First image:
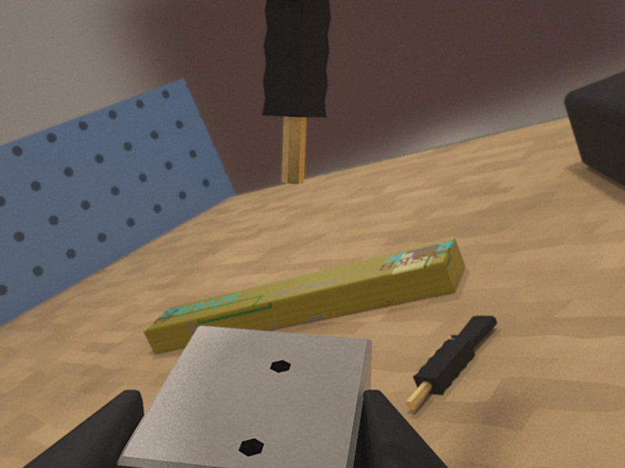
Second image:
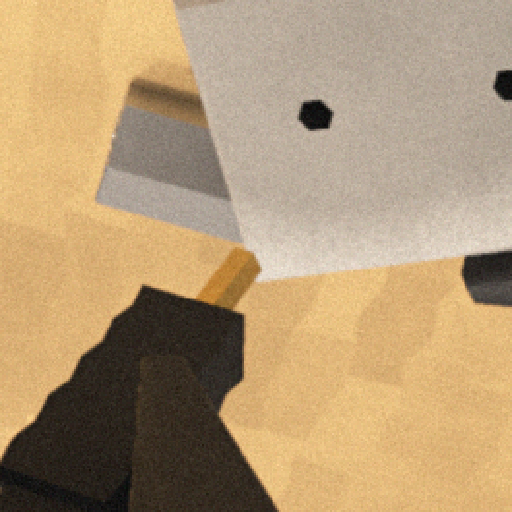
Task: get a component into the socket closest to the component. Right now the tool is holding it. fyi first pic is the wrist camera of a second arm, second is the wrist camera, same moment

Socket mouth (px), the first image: (280, 366)
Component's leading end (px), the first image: (292, 182)
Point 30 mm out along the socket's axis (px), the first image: (274, 215)
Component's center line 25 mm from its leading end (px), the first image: (298, 22)
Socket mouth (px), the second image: (315, 115)
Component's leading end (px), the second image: (244, 264)
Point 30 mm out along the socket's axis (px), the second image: (266, 260)
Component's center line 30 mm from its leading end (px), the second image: (78, 480)
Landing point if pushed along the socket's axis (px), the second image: (306, 89)
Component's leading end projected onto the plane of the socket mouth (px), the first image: (297, 367)
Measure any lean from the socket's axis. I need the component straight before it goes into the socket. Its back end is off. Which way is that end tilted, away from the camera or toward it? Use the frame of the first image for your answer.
Away from the camera.
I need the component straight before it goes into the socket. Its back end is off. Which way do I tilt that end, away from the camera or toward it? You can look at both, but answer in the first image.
Toward the camera.
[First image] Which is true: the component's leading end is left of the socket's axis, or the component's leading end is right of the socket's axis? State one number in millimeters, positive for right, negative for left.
3.2
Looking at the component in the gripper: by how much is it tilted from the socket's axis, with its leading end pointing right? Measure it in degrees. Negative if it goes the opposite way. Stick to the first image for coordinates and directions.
-4
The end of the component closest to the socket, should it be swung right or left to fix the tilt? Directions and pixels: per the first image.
It should be swung right.
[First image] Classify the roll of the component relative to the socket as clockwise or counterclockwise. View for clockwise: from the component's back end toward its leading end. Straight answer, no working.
Clockwise
